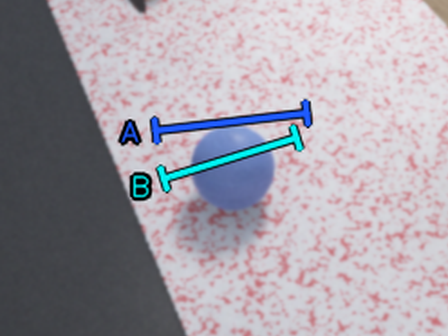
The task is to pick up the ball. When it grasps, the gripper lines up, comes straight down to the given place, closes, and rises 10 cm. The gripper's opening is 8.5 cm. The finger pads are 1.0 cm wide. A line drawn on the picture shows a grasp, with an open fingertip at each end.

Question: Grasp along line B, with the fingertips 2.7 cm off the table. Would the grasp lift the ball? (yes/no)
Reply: yes
